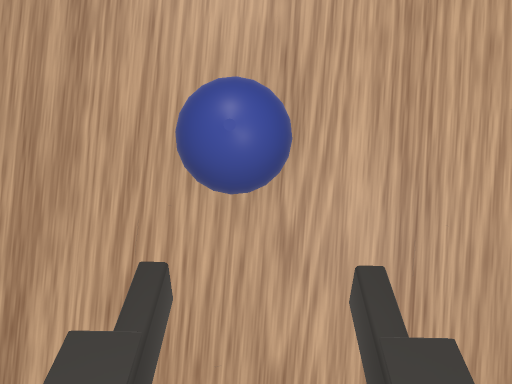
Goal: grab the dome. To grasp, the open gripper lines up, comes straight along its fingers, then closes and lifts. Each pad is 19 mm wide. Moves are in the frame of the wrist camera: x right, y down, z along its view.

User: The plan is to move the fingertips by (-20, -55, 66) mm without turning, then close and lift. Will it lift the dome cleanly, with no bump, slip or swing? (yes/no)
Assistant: no
